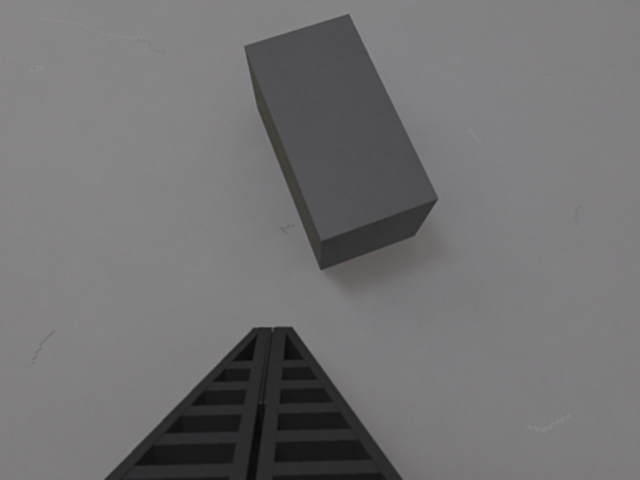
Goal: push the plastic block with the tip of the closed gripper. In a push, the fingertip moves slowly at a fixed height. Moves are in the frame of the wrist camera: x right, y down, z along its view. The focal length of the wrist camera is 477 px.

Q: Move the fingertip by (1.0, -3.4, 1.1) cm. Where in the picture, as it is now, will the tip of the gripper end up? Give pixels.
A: (316, 210)

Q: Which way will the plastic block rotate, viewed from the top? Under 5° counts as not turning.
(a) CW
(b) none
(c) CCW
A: c

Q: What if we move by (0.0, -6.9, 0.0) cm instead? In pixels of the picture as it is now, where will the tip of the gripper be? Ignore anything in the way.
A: (274, 62)

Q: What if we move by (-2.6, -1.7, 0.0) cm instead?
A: (165, 278)

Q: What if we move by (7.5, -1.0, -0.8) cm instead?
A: (610, 314)
